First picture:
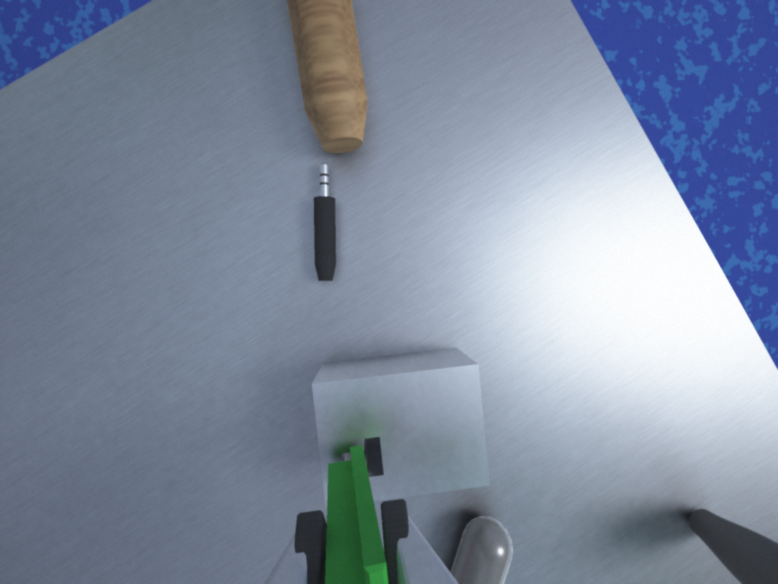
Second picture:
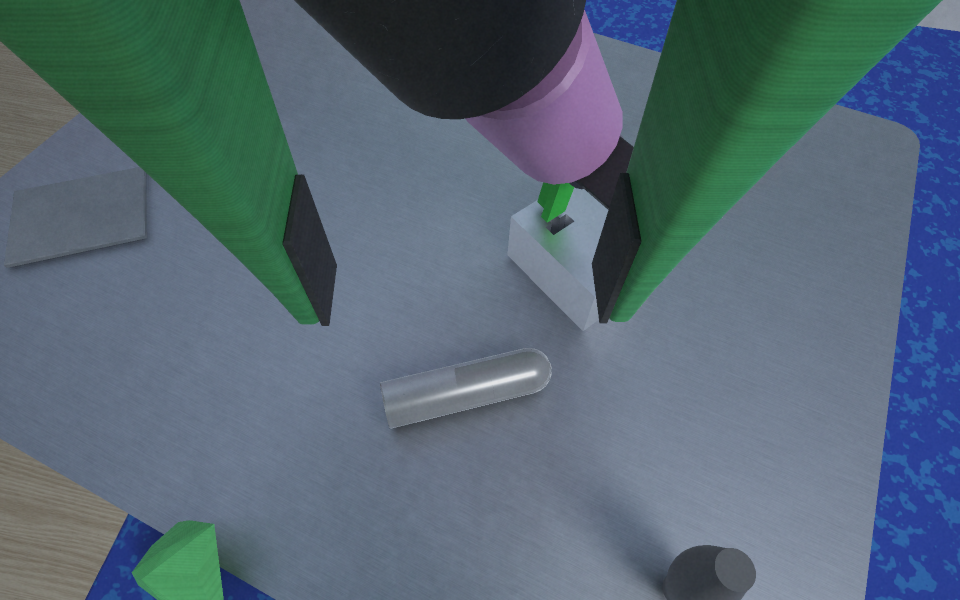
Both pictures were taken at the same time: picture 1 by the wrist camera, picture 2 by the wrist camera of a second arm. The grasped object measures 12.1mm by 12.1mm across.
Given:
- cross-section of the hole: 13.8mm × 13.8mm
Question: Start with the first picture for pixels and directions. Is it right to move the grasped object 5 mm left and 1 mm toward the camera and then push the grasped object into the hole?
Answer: Not yet. That move goes the wrong way. Tilt the grasped object's tail end 5° left and 3° away from the camera, pivoting on its tip. Move the grasped object 5 mm right and 1 mm toward the camera. Then guide it straight in.
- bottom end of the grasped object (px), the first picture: (346, 464)
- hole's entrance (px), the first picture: (362, 458)
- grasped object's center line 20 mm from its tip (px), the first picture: (349, 496)
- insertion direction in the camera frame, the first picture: [-0.06, -0.03, 1.00]
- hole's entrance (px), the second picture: (554, 219)
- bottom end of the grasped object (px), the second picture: (547, 209)
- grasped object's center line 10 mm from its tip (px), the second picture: (551, 196)
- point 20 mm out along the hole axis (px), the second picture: (560, 191)
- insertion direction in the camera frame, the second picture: [-0.01, 0.52, 0.85]
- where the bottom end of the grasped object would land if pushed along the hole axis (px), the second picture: (547, 212)
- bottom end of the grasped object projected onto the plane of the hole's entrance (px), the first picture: (346, 461)

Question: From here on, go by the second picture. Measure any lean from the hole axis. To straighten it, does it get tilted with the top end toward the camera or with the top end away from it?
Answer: Top away

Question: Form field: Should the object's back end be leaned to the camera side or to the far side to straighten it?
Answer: The back end should be leaned 2° to the far side.
